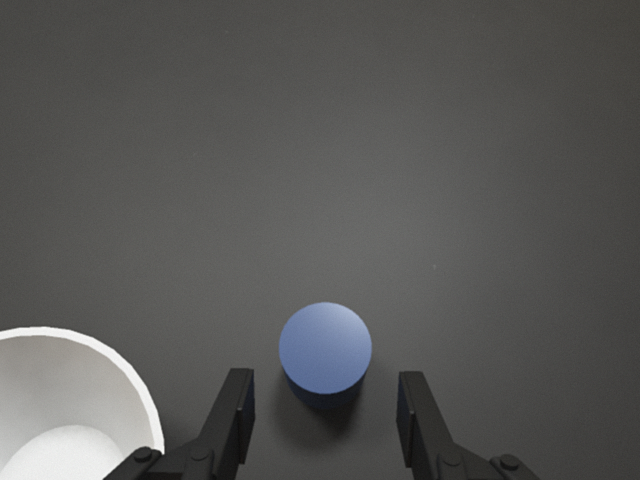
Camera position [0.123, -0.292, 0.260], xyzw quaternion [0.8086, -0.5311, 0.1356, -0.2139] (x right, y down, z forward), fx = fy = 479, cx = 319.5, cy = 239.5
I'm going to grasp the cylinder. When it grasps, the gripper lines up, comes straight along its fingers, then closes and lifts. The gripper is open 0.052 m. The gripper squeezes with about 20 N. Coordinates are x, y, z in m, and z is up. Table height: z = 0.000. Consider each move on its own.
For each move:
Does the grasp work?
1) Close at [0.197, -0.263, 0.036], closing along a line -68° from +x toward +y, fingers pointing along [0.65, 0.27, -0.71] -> Yes
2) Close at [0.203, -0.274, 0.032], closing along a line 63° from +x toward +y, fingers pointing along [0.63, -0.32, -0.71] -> Yes
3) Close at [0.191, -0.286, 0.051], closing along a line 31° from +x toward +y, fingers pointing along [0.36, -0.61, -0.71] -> No
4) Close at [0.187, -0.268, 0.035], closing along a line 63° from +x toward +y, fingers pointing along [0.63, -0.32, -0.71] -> Yes
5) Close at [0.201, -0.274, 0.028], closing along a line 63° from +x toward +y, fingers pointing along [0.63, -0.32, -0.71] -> Yes
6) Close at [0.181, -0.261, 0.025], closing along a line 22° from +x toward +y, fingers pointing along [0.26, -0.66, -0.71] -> Yes
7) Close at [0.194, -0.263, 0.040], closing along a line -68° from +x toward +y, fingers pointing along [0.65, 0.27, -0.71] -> Yes
